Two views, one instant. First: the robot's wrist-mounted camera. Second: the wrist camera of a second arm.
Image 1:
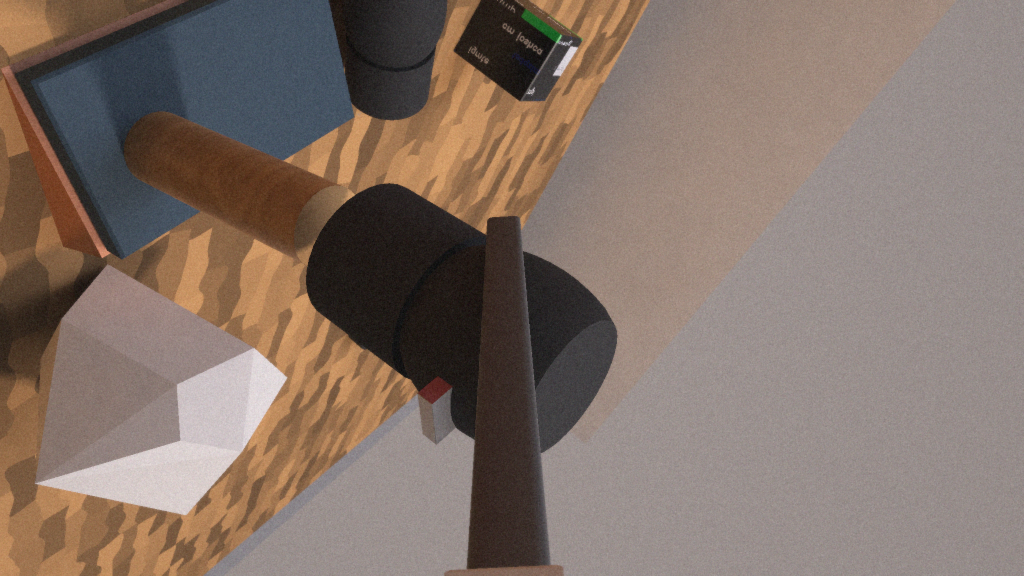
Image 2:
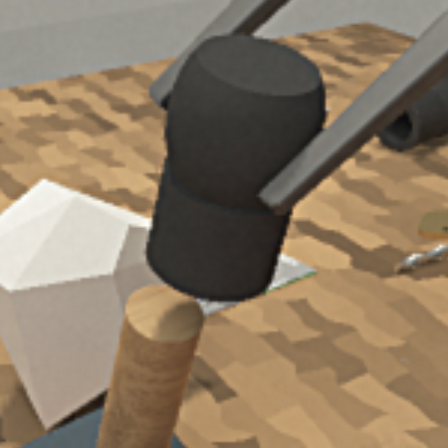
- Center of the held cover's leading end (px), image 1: (367, 252)
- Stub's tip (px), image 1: (328, 227)
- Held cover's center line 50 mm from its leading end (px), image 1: (552, 377)
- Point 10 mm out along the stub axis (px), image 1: (359, 242)
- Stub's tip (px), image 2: (165, 313)
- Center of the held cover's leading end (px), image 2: (209, 262)
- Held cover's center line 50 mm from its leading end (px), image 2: (255, 80)
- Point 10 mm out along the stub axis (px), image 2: (172, 284)
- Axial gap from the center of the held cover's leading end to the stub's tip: 19.4 mm
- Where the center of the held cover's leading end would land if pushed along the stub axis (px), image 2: (195, 317)
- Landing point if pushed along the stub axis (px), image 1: (304, 223)

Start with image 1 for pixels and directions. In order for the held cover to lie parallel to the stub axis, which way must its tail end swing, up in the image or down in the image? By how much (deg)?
Up, 6.7°

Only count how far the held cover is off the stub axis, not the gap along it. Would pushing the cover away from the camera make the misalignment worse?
No

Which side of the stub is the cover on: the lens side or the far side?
the lens side
